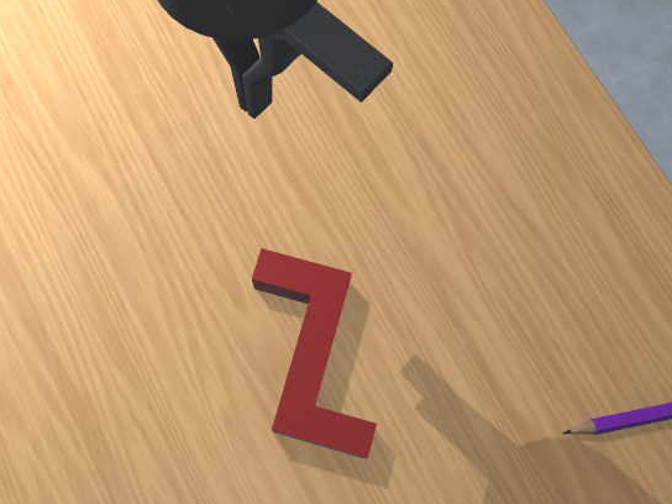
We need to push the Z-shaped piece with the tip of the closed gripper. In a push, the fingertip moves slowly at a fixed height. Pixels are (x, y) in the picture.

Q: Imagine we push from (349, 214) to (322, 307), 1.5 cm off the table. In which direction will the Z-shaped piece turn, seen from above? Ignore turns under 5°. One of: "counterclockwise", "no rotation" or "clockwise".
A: no rotation
